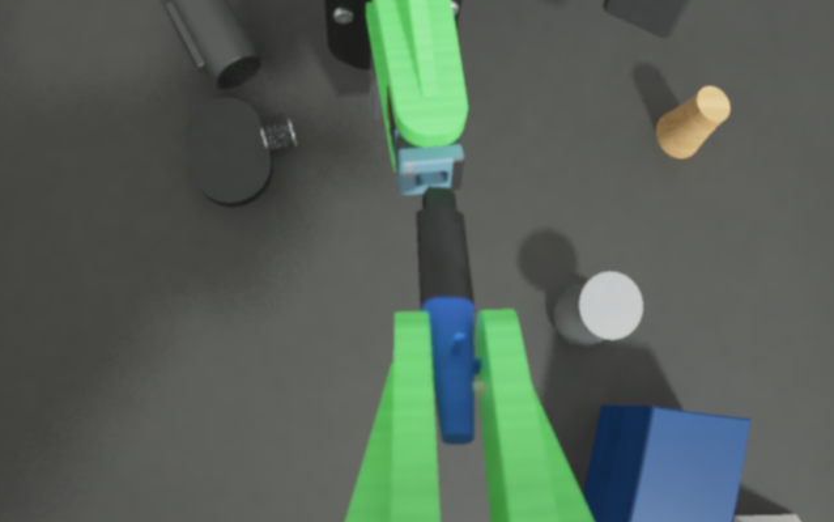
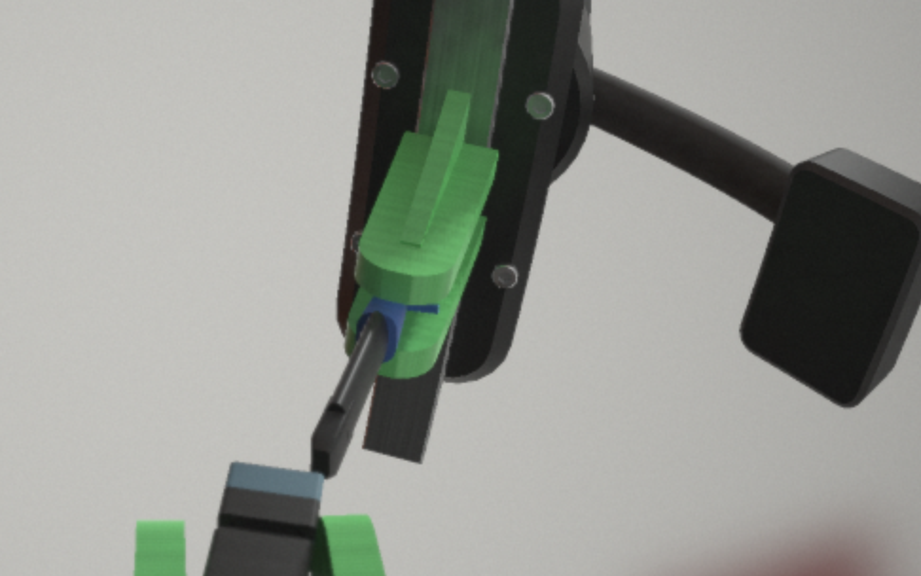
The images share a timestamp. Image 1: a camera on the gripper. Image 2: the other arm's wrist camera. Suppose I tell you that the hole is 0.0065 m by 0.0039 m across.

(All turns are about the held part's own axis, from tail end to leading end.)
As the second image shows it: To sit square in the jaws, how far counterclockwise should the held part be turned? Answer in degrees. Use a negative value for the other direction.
-6
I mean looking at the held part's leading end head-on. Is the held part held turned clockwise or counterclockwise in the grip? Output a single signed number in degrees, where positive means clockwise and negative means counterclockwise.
-6
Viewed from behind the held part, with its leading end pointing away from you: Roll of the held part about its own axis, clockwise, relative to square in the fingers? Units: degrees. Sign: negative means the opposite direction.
6
